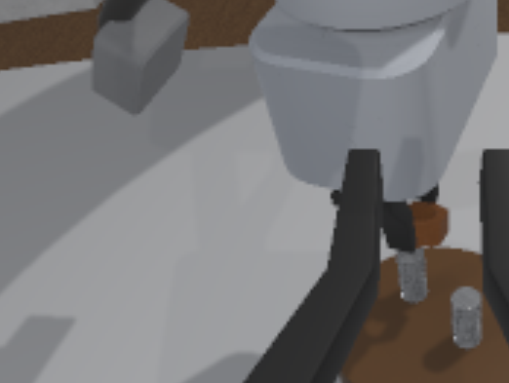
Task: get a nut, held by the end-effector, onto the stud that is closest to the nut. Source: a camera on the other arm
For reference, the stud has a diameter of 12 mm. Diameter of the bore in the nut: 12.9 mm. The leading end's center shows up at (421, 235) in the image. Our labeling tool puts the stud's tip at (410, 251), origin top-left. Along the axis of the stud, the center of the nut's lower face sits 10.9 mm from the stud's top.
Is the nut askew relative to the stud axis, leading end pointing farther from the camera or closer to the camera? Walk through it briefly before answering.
If it were straight, the nut would be seen about 45° from end-on
It's seen about 60° from end-on
Its rear end leans 60 - 45 = 15° farther from the camera, so its leading end points closer to the camera
=> Closer
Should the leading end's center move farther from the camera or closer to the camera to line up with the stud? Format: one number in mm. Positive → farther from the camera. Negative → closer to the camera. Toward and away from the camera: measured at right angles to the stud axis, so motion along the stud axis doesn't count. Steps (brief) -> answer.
Leading end at (421, 235), stud at (410, 251)
Gap along the axis ≈ 10.9 mm
Pushed straight on, it lands at (423, 254)
Its miss has a component of 3.6 px closer to the camera
Scale that way ≈ 1.76 px/mm
Offset = 3.6 / 1.76 = 2.0 mm
=> 2.0
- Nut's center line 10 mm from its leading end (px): (421, 213)
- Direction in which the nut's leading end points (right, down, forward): [0.02, 0.89, 0.45]
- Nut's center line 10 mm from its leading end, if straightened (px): (420, 217)
